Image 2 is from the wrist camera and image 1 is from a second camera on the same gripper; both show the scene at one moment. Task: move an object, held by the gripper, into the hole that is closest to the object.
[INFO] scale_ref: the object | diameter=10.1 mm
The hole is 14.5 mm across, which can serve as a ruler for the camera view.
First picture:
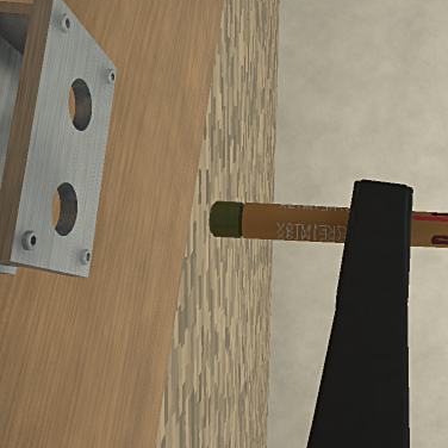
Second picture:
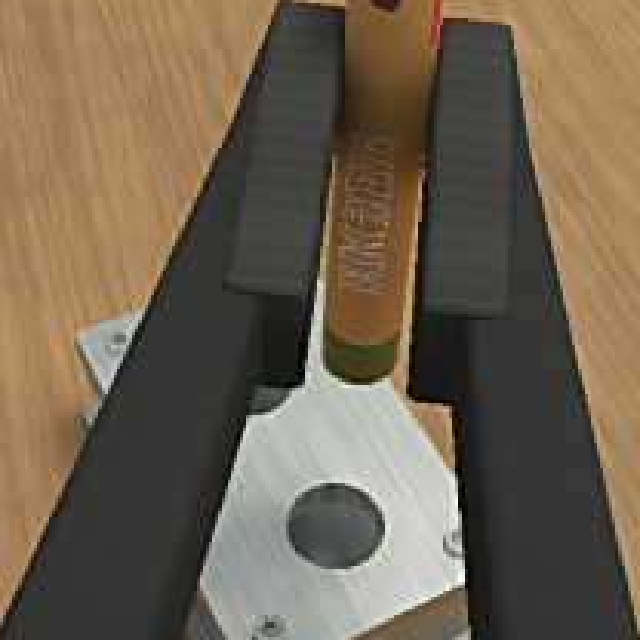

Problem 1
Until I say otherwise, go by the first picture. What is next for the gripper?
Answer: It's lined up and straight, so guide it straight in.
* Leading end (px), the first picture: (212, 218)
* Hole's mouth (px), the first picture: (65, 209)
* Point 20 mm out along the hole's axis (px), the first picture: (142, 213)
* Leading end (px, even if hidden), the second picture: (358, 358)
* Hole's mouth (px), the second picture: (335, 525)
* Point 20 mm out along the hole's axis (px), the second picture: (343, 443)
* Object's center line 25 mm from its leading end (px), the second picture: (372, 224)
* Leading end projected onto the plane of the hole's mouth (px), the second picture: (341, 525)
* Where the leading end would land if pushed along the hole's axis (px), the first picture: (66, 211)
